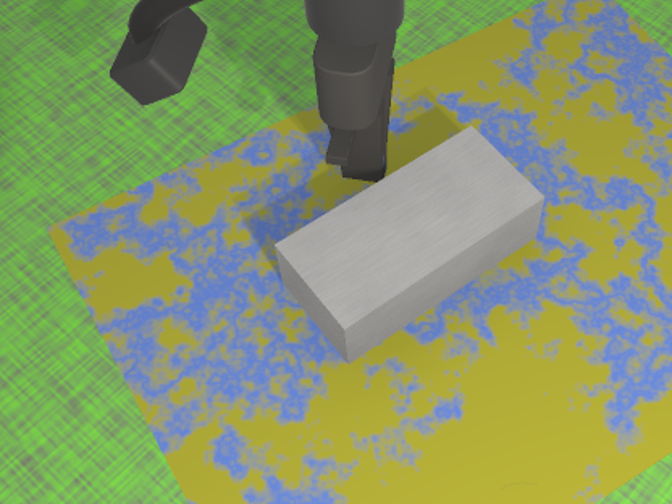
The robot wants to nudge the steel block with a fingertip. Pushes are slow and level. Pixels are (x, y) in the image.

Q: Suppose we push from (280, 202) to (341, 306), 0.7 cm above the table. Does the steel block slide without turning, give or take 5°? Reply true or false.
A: false

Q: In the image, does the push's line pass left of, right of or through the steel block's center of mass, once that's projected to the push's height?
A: Left of it

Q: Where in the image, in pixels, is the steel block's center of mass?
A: (412, 240)
